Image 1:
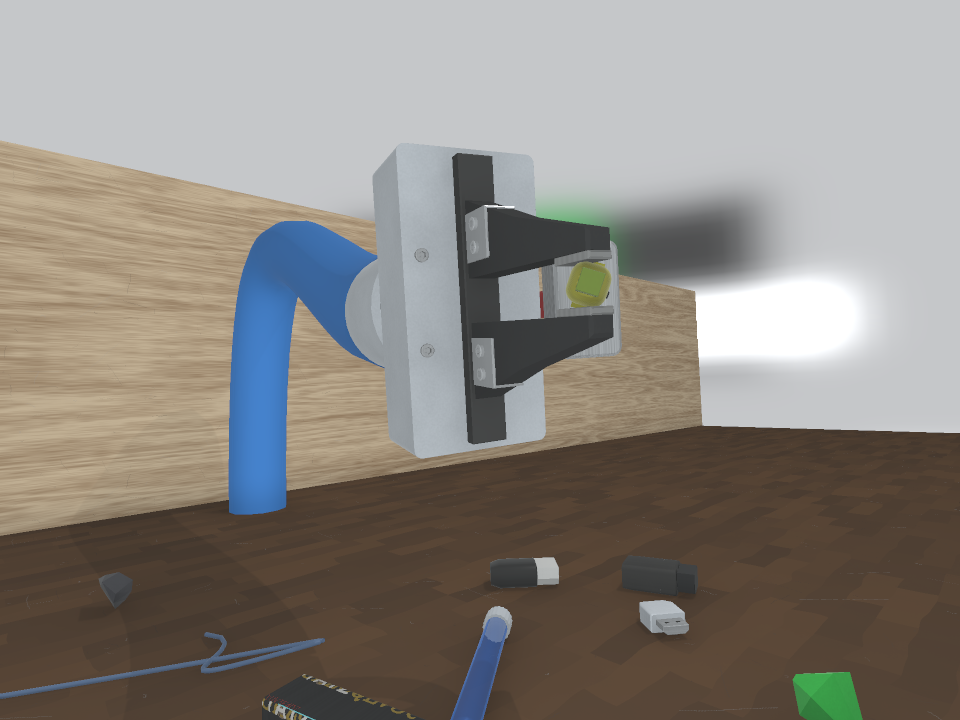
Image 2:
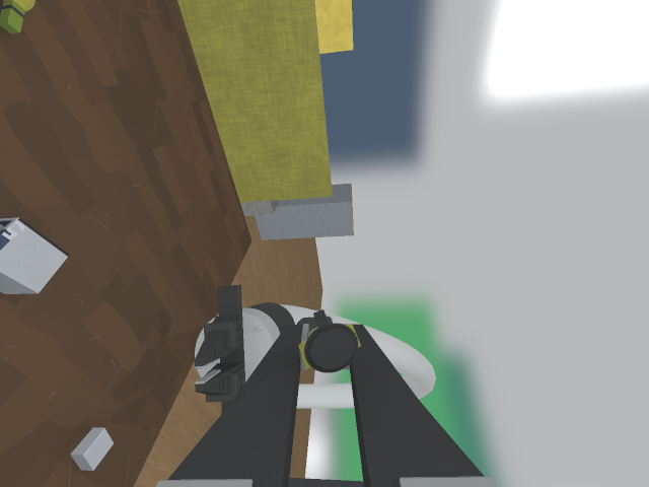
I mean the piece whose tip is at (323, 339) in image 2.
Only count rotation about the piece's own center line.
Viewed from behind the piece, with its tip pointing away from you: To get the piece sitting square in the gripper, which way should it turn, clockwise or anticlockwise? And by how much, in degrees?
21° clockwise
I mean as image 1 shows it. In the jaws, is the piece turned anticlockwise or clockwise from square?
Clockwise
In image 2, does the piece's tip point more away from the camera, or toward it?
Away
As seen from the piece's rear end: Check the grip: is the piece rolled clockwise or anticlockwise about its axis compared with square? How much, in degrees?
21° anticlockwise
